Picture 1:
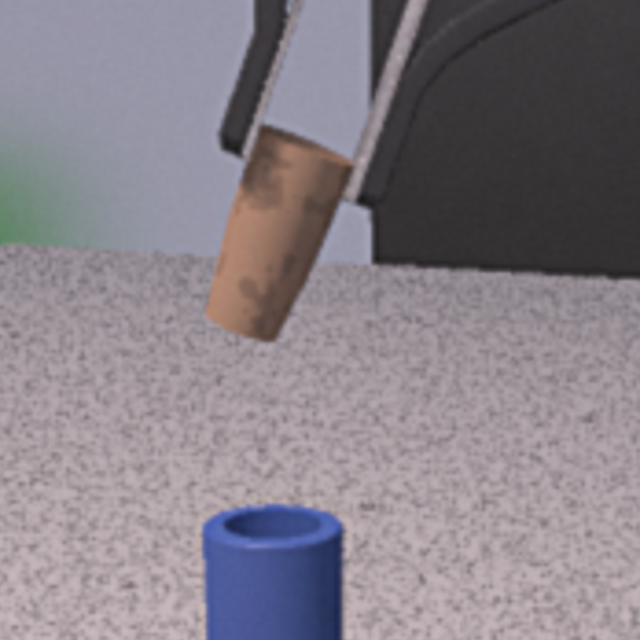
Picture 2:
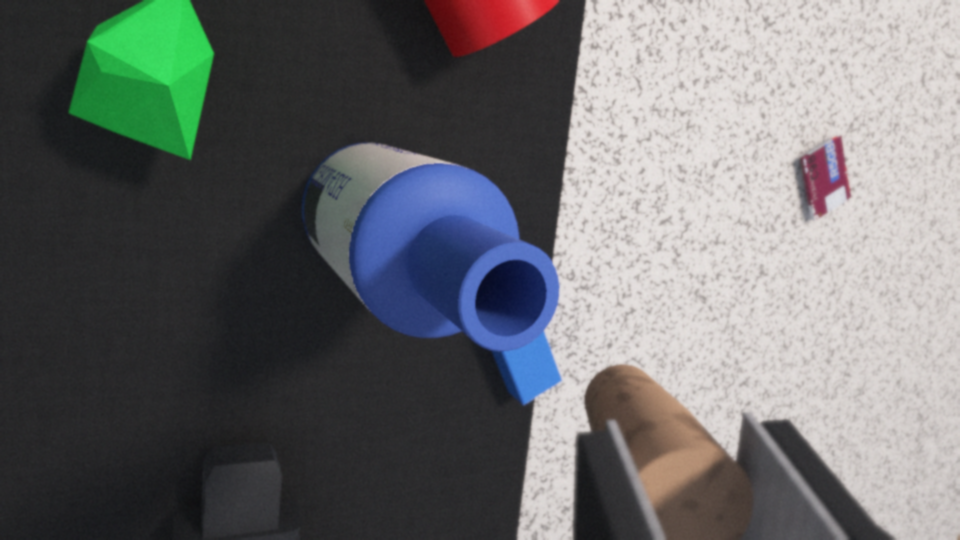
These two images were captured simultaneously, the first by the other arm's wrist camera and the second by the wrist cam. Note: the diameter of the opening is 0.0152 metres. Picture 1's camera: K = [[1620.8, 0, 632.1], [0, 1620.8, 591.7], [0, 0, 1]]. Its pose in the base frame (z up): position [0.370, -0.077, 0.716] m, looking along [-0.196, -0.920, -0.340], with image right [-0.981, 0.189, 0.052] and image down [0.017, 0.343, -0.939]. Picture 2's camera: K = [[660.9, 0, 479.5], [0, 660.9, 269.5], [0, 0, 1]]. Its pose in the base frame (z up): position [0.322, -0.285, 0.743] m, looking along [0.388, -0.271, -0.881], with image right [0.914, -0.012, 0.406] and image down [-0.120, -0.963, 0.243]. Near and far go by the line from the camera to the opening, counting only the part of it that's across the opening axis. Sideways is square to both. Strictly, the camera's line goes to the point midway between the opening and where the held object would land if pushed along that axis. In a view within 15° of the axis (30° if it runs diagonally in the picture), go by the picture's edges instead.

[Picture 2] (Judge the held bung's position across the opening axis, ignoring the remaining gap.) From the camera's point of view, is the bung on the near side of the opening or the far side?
The far side.

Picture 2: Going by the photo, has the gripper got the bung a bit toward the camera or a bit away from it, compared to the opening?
A bit away from the camera, 8.5 mm.

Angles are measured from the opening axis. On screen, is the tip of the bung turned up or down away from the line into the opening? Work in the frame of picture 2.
up

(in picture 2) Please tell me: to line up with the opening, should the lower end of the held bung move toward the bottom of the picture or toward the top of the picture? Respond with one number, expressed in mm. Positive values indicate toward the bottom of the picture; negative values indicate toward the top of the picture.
-4.0

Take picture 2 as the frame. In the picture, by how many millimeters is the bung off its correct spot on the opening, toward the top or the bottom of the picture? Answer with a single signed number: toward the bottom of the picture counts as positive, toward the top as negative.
+4.0 mm

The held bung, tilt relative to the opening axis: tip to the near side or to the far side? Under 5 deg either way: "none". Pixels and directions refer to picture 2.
Far side

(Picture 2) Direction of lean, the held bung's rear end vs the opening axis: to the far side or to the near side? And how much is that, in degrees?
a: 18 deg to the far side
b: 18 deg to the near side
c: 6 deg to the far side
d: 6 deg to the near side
b
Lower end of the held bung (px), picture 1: (241, 326)
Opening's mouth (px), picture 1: (273, 524)
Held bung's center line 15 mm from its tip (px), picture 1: (274, 235)
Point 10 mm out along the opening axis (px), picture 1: (271, 462)
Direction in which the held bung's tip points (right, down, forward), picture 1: [-0.40, 0.87, 0.28]
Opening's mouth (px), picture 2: (511, 298)
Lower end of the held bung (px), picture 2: (620, 398)
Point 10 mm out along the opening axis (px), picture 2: (537, 314)
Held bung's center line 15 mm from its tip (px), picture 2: (649, 445)
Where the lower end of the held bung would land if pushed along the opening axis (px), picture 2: (531, 336)
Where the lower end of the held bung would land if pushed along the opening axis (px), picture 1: (246, 508)

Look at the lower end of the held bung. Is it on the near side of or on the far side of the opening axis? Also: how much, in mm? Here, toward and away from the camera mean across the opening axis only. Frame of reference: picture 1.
8.5 mm to the far side

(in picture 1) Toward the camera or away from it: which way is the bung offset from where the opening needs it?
Away
